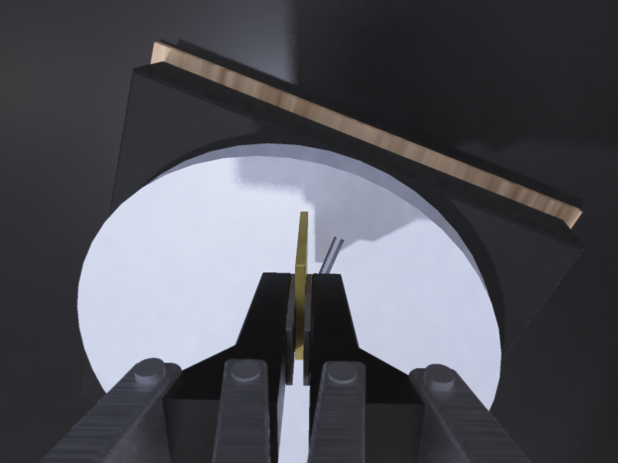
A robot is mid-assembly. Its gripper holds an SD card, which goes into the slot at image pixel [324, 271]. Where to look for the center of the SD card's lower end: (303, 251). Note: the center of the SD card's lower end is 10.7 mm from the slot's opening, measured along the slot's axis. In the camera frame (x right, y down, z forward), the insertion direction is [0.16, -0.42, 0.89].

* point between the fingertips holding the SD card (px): (301, 298)
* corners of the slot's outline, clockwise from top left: (334, 236), (344, 240), (315, 304), (306, 300)
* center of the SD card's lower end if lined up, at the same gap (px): (320, 290)
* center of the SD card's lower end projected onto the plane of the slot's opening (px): (309, 235)

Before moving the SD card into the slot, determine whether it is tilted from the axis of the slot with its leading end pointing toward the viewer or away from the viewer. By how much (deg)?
5° away

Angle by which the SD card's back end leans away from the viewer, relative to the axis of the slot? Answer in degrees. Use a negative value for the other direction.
-5

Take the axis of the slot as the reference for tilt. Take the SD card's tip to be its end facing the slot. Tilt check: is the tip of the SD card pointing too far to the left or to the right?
left

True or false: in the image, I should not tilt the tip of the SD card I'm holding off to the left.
True

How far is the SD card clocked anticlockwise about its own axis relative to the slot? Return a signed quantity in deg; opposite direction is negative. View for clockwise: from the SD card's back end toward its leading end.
19

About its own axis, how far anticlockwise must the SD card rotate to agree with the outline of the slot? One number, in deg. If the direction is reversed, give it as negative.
-19

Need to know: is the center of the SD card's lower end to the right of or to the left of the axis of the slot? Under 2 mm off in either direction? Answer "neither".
left

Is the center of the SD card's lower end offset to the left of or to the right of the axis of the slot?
left

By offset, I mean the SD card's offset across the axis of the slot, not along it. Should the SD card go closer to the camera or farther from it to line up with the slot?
Farther

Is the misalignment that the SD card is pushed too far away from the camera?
No
